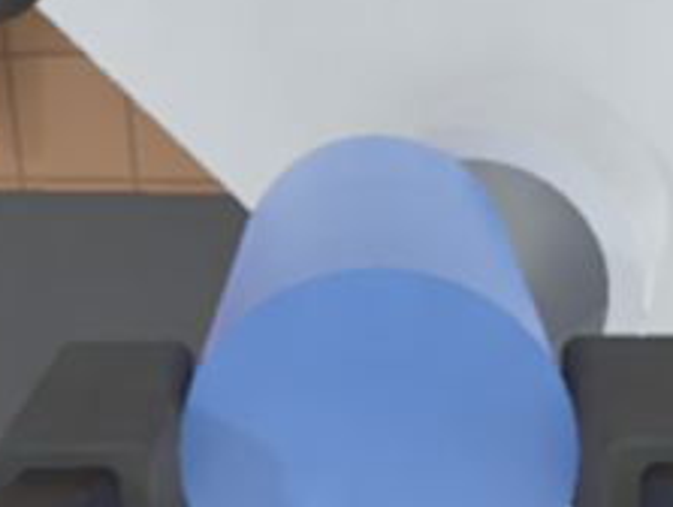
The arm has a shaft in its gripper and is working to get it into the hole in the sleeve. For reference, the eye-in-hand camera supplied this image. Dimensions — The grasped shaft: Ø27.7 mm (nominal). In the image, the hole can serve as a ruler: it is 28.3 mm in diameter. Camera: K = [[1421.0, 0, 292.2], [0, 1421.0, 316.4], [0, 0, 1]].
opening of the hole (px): [475, 289]
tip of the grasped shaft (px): [374, 266]
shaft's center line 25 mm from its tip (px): [375, 341]
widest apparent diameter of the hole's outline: 266 px
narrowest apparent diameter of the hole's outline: 249 px
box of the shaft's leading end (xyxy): [242, 134, 507, 390]
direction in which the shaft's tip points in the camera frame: [0.05, -0.30, 0.95]
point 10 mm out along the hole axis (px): [456, 317]
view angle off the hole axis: 20°
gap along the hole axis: 6 mm
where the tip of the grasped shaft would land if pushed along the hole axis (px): [387, 252]

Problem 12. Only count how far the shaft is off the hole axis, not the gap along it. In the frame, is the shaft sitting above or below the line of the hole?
Above

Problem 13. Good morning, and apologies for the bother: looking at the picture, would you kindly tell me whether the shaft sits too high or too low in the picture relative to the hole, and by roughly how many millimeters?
Too high, by 3 mm
